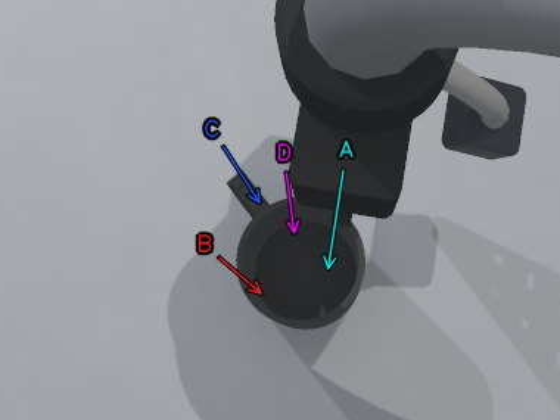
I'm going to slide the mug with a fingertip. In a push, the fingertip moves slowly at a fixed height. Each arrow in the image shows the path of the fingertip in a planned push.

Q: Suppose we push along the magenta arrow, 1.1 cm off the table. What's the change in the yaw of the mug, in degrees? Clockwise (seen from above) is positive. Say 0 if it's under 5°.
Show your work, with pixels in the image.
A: The push goes from [286, 172] to [294, 232].
In the image, it goes mostly down.
The center of mass is at [297, 259]. Projected to the push's height, it's at [299, 263].
The push's line passes through the center of mass.
Pushing down, through the center of mass, slides it with almost no turn.
Answer: 0
